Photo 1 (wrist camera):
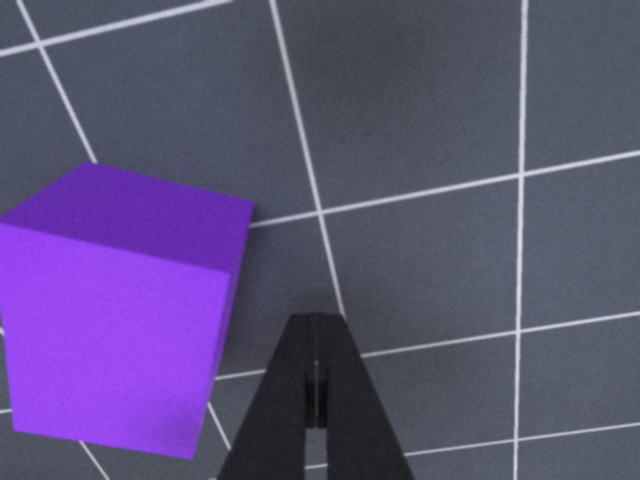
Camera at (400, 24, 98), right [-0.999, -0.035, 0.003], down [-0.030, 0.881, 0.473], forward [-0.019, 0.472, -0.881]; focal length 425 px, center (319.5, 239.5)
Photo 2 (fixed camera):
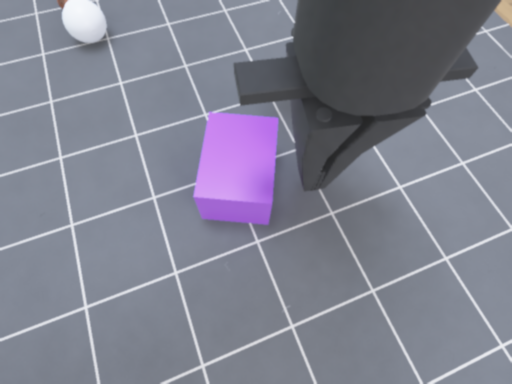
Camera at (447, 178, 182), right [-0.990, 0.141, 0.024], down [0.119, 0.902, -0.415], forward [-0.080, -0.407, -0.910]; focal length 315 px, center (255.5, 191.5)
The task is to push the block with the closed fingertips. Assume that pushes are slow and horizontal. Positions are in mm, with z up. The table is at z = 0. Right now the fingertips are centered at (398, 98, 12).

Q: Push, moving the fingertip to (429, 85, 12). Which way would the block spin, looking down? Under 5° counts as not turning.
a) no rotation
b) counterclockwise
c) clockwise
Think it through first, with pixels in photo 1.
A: The push goes from (316, 334) to (194, 288).
In photo 1, it goes mostly left.
The center of mass is at (139, 310). Projected to the push's height, it's at (146, 299).
The push's line passes above the center of mass.
Pushing left, above the center of mass, turns it counterclockwise.
Answer: b

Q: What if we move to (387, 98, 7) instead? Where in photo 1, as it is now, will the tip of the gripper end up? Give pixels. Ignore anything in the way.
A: (358, 322)
